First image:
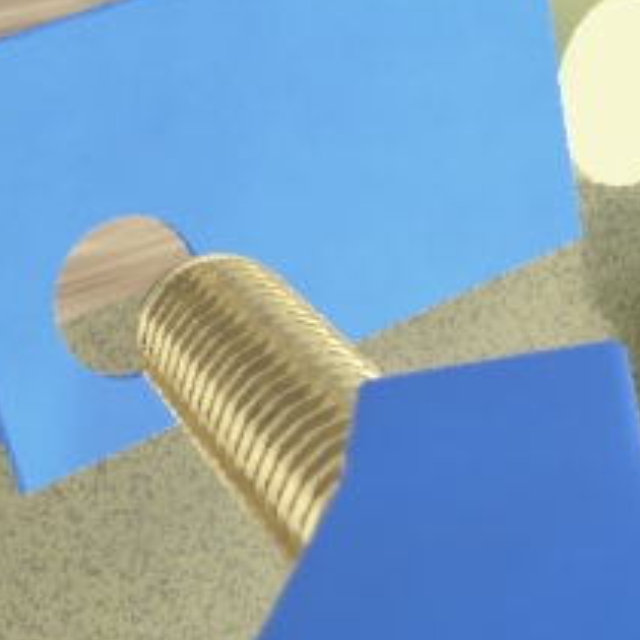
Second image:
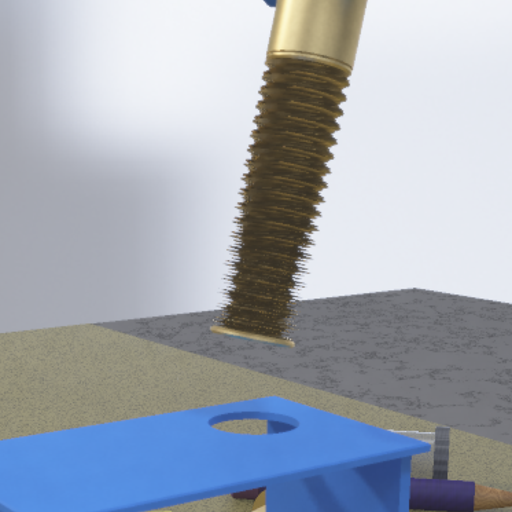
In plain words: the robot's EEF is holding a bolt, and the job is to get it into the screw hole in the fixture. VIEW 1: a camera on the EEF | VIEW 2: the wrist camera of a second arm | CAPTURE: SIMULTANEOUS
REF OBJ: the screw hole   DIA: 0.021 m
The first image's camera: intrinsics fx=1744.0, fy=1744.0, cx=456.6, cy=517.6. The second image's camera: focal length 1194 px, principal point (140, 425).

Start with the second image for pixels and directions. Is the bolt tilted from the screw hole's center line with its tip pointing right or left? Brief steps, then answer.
Tip at (251, 340)
50 mm back along its center line: (298, 116)
If it were straight, that would be at (255, 110)
The difference has a component of 43.2 px right
At about 4.62 px/mm, that's 43.2 / 4.62 = 9.4 mm
Its rear end leans asin(9.4 / 50) = 11° that way, so its tip points left
Final answer: left
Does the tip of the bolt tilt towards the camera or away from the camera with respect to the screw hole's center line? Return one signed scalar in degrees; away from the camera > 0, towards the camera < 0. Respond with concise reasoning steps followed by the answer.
If it were straight, the bolt would be seen about 79° from end-on
It's seen about 89° from end-on
Its rear end leans 89 - 79 = 10° away from the camera, so its tip points towards the camera
Final answer: -10
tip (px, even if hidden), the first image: (214, 329)
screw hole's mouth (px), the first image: (130, 298)
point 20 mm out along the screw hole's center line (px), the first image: (210, 334)
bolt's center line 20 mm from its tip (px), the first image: (266, 388)
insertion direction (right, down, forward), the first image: [-0.61, -0.30, 0.73]
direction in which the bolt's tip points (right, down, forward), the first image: [-0.40, -0.41, 0.82]
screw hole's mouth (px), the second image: (253, 422)
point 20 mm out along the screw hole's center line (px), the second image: (255, 336)
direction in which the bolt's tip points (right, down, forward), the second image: [-0.19, 0.98, 0.11]
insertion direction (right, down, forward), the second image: [0.01, 0.97, 0.25]
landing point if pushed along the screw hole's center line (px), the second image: (250, 423)
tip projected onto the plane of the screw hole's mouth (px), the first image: (137, 295)
